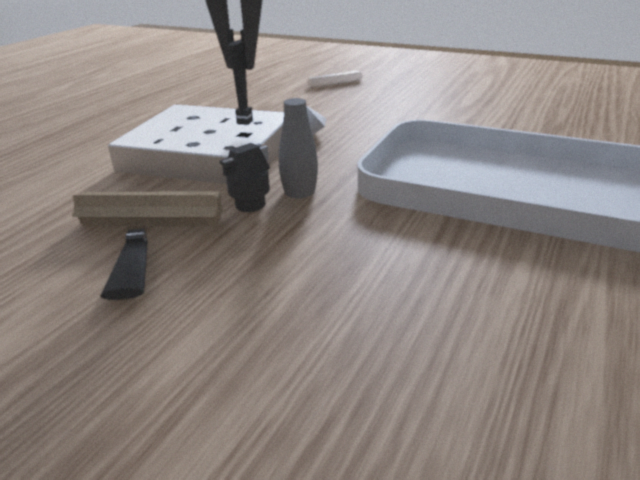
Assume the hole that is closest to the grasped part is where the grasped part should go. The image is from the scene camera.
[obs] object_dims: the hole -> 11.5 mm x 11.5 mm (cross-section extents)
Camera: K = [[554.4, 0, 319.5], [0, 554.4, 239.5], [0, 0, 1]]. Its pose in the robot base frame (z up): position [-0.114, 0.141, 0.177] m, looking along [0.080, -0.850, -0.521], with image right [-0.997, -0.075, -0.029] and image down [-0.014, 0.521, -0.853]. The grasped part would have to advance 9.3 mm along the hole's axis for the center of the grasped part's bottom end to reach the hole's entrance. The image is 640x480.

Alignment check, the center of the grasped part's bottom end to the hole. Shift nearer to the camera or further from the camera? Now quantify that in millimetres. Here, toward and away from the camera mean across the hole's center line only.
Can't tell exactly from this view: probably between 2 mm nearer and 8 mm further. I'd look again from closer, or from another side.
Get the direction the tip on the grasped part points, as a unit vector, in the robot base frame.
[0.00, 0.00, -1.00]
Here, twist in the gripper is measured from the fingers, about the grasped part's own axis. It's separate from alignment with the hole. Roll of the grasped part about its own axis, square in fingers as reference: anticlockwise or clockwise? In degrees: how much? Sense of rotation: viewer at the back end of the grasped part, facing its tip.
Unclear from this view: somewhere between 11° clockwise and 25° anticlockwise. A closer look or another angle would help.
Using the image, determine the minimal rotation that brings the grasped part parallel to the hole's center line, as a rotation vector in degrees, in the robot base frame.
[0, 0, 0]
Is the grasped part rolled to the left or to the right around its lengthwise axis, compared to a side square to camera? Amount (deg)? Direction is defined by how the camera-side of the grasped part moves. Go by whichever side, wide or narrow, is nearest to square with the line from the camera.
Hard to tell from this view: somewhere between 43° left and 7° left. A closer look or another angle would help.
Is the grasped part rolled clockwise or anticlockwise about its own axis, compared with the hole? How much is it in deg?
Unclear from this view: probably between 30° clockwise and 6° anticlockwise. A closer look or another angle would help.
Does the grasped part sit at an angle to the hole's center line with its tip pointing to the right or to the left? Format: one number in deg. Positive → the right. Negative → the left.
0
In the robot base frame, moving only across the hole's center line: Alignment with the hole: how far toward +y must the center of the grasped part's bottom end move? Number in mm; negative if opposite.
1
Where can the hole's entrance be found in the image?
(244,134)
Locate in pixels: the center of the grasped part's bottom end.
(245,123)
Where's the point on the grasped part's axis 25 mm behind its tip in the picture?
(241,91)
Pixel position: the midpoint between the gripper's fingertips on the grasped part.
(240,69)
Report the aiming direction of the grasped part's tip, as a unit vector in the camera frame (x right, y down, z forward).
[0.03, 0.85, 0.52]
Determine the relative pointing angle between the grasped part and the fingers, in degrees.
0
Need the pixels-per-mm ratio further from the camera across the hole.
0.4
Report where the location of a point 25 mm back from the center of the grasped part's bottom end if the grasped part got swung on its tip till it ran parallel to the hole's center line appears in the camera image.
(241,91)
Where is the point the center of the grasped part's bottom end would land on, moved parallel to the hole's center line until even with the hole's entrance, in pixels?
(246,134)
